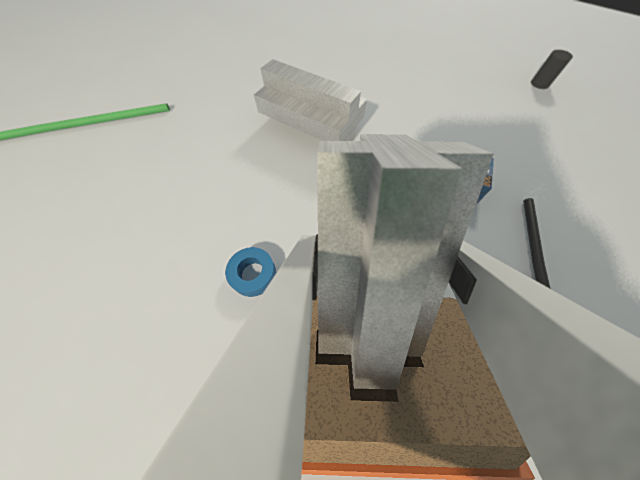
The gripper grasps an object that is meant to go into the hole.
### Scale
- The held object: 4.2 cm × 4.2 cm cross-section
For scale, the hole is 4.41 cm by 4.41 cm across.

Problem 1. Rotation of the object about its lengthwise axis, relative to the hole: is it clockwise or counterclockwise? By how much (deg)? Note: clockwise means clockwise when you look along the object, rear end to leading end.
0°
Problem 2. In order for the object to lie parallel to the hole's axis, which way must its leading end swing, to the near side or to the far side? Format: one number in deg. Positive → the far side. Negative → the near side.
0
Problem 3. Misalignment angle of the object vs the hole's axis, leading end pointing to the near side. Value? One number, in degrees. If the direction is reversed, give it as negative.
0
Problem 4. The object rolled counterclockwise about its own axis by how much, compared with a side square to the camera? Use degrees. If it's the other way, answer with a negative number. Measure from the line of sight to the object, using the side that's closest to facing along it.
15
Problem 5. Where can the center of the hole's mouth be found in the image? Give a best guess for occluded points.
[366, 346]
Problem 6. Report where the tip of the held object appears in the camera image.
[367, 338]
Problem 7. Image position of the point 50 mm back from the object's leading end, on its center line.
[382, 240]
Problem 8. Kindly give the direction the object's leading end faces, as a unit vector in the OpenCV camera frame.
[0.00, 0.85, 0.52]
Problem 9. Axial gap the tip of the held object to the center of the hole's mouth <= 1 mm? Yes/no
no
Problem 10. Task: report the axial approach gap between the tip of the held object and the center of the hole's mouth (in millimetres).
3.7 mm
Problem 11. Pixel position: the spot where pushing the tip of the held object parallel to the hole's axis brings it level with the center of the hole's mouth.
[366, 344]
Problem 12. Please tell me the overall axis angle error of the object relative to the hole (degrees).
0°
